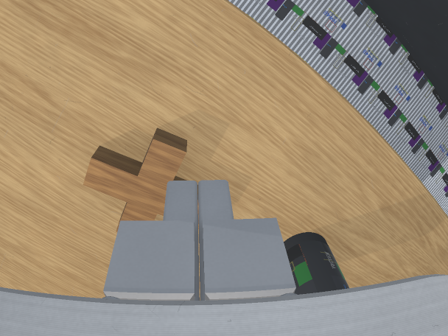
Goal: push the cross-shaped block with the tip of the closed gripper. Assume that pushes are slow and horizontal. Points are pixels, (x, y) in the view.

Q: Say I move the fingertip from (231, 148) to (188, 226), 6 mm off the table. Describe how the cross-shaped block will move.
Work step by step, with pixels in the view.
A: In the view, it goes mostly down.
The center of mass is at (149, 187). Projected to the push's height, it's at (150, 183).
The push's line passes right of the center of mass.
Pushing down, right of the center of mass, turns it clockwise.
Answer: It slides, and turns clockwise by about 50° (seen from above).
